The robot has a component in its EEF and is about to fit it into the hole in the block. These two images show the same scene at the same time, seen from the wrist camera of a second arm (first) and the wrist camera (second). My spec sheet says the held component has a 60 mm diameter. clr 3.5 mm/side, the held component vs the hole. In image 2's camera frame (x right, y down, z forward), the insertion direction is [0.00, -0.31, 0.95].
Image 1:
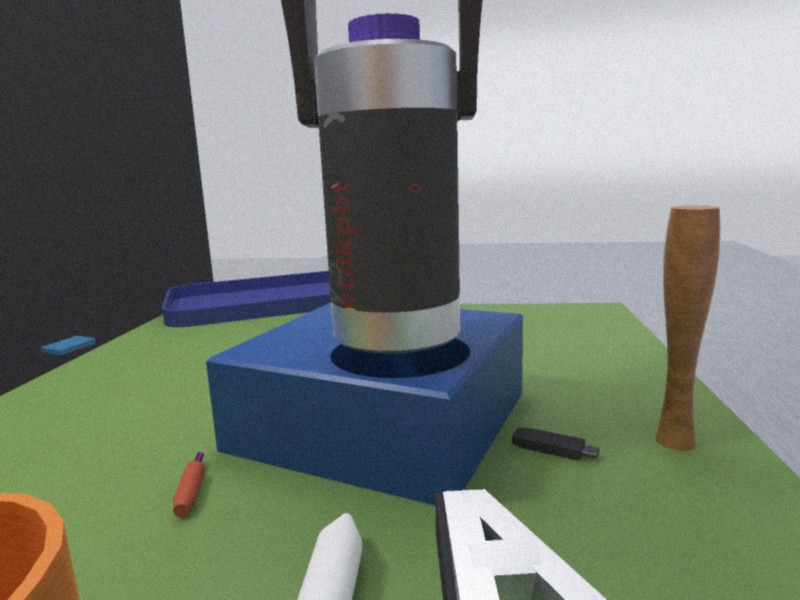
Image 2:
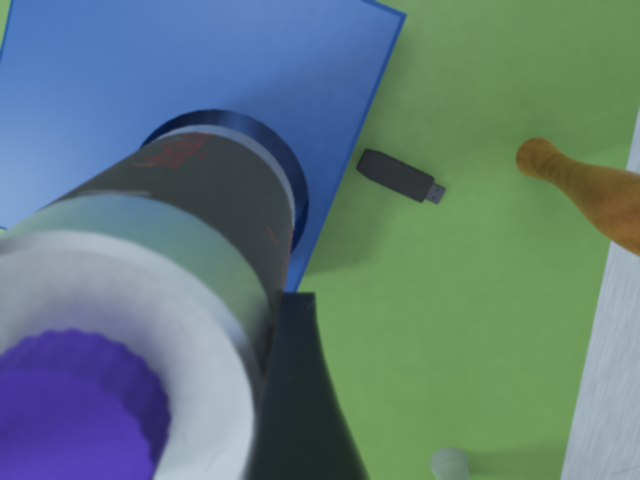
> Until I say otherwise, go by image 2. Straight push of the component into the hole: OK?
Yes. It's lined up and straight, so guide it straight in.
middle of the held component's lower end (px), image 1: (396, 333)
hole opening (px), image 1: (400, 351)
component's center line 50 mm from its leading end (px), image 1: (392, 228)
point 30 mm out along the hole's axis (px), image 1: (397, 290)
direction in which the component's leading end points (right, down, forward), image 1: [0.04, 0.97, 0.23]
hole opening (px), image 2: (217, 202)
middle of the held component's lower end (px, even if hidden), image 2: (209, 210)
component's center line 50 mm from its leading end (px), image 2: (178, 257)
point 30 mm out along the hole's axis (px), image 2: (202, 225)
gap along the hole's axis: 9.2 mm
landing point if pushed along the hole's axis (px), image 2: (214, 203)
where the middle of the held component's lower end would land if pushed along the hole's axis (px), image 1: (397, 352)

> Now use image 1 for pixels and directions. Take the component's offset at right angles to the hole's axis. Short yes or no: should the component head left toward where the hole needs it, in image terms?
No

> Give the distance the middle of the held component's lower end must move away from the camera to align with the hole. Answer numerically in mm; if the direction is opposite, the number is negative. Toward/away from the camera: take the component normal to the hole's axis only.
0.4
